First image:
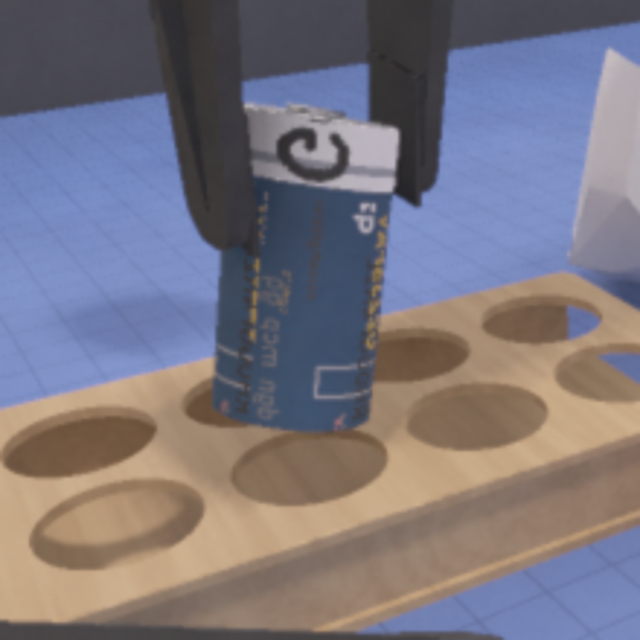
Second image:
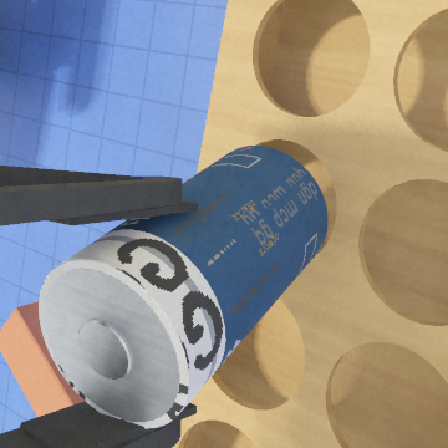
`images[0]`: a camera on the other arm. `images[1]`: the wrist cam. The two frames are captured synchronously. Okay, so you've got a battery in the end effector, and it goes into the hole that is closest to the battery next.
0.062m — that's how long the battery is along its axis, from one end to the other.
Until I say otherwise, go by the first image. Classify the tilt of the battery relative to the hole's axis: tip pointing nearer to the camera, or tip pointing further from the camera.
Nearer
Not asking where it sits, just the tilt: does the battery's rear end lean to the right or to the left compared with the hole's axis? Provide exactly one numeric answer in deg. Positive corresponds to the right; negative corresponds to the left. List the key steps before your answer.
Tip at [292, 410]
50 mm back along its center line: [311, 171]
If it were straight, that would be at [249, 178]
The difference has a component of 63.6 px to the right
At about 5.22 px/mm, that's 63.6 / 5.22 = 12.2 mm
Its rear end leans asin(12.2 / 50) = 14° that way, so its tip points to the left
Answer: 14
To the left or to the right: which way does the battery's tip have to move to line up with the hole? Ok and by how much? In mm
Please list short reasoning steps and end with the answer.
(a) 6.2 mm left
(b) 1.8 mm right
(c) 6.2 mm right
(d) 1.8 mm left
Tip at [292, 410], hole at [310, 464]
Gap along the axis ≈ 12.1 mm
Pushed straight in, it lands at [301, 459]
Its miss has a component of 8.3 px to the left
Scale that way ≈ 4.67 px/mm
Offset = 8.3 / 4.67 = 1.8 mm
Answer: b
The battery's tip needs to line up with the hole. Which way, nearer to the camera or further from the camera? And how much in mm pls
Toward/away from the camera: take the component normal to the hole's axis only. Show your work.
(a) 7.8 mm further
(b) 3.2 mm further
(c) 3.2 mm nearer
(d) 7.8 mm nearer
The first image: tip at [292, 410], hole at [310, 464]
The second image: tip at [266, 207], hole at [278, 203]
Let g be the gap along the axis, d the offset away from the first image's camera, and s the offset to the right in the first image
s ≈ -1.8 mm
In the first image it looks 12.1 mm out along the axis: 0.87 g + 0.49 d = 12.1
In the second image it looks 3.1 mm out along the axis: 0.51 g - 0.66 d + 0.55 s = 3.1
Solving: g = 12.1 mm, d = 3.2 mm
Answer: c
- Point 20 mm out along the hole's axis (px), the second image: [236, 210]
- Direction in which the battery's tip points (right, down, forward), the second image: [0.50, -0.30, 0.82]
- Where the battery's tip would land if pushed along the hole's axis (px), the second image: [290, 203]
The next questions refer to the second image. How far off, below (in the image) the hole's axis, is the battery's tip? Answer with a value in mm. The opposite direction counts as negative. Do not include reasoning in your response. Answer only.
0.6
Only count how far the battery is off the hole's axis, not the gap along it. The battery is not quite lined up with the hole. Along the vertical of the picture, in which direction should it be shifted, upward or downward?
Upward
